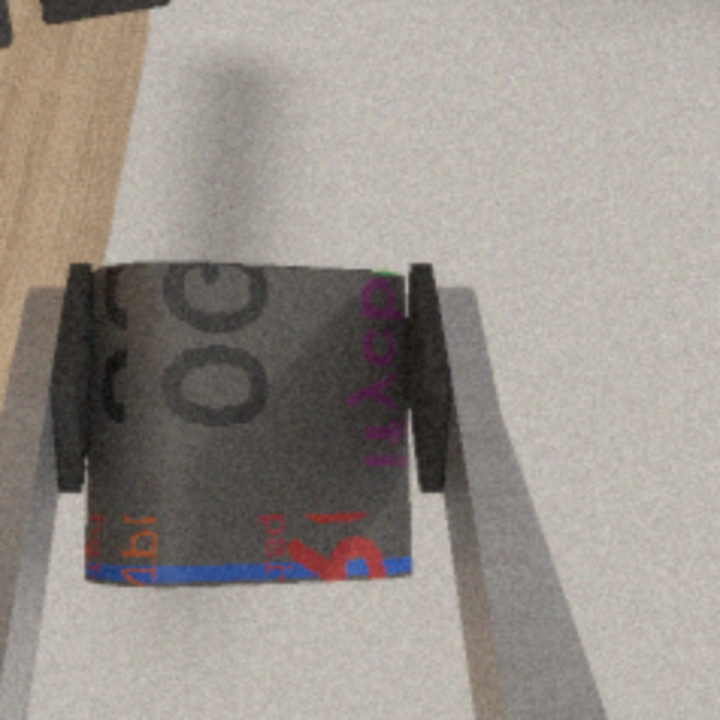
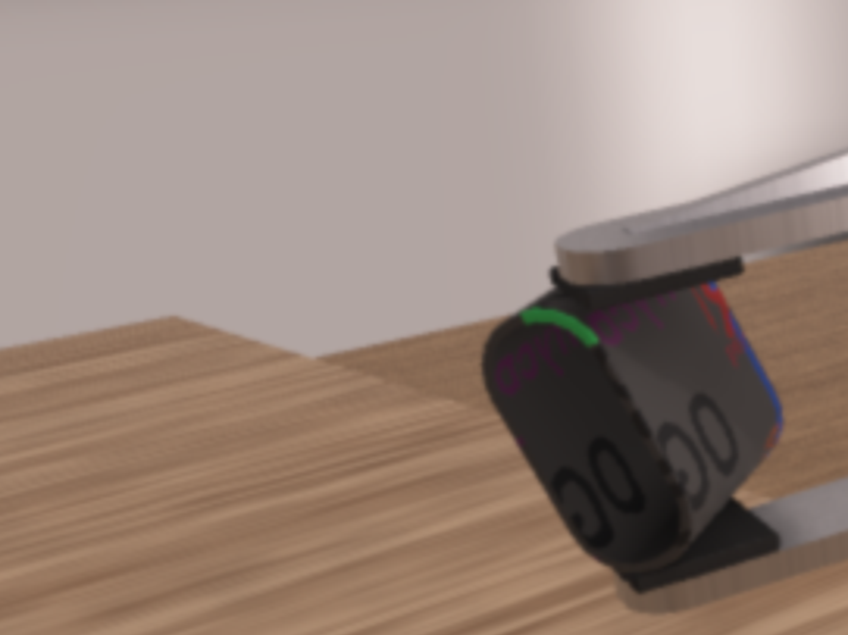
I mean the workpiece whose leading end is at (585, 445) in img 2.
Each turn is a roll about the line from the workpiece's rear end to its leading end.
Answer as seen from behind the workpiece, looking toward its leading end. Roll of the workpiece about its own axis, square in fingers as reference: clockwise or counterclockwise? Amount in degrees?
clockwise, 23°

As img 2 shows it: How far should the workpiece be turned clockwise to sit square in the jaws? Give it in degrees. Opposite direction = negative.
+23

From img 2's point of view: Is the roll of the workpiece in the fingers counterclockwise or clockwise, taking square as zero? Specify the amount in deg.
counterclockwise, 23°
